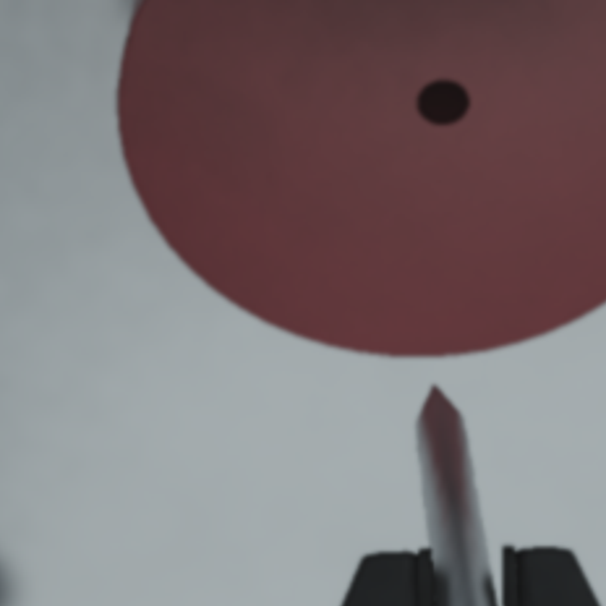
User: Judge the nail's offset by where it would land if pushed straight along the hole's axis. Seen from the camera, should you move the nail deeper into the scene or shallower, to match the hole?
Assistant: Deeper
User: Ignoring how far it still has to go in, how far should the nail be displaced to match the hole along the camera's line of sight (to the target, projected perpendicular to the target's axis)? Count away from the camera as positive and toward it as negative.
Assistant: +3 mm
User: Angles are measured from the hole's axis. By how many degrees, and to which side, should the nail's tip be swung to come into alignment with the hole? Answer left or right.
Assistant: 4 degrees, right
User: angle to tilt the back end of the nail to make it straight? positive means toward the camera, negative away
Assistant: -18°
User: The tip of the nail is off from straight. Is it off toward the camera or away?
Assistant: away
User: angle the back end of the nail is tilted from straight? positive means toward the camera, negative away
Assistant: +18°
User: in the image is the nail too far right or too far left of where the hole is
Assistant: too far left
